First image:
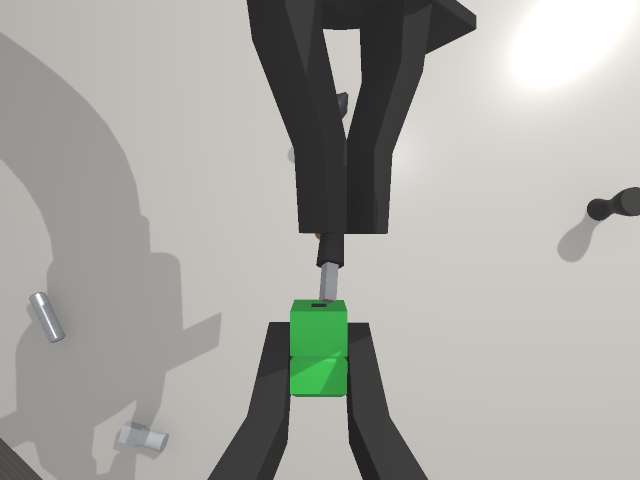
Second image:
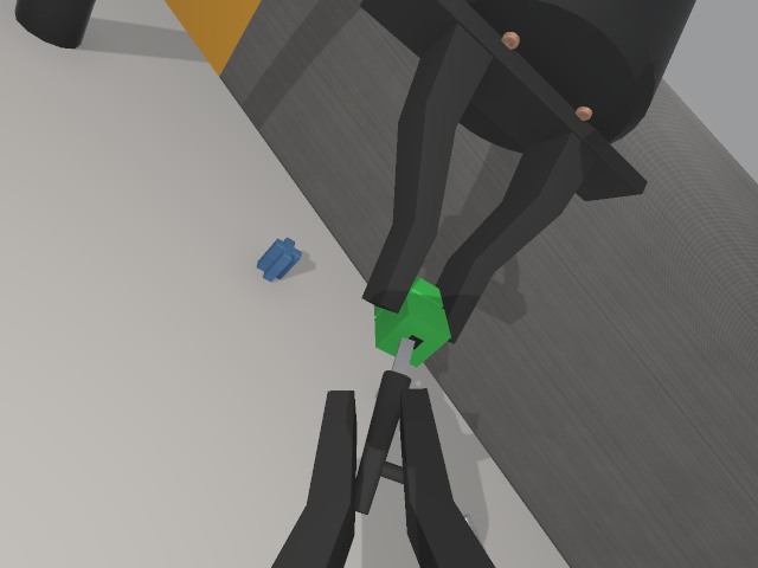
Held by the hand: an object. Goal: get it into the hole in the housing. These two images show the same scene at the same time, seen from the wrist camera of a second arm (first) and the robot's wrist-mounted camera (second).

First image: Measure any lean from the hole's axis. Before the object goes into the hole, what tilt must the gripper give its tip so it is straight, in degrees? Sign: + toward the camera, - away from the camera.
-26°
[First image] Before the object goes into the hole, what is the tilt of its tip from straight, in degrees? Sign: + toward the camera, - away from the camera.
+26°
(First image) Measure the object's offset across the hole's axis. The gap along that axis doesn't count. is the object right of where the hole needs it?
yes
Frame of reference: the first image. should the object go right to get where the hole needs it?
no
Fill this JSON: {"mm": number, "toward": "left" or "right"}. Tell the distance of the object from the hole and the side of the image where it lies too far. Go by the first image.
{"mm": 2.5, "toward": "right"}
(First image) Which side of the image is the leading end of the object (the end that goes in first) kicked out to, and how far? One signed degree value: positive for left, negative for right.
4°
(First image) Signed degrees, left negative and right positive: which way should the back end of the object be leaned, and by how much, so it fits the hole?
-4°
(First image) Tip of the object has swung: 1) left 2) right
1
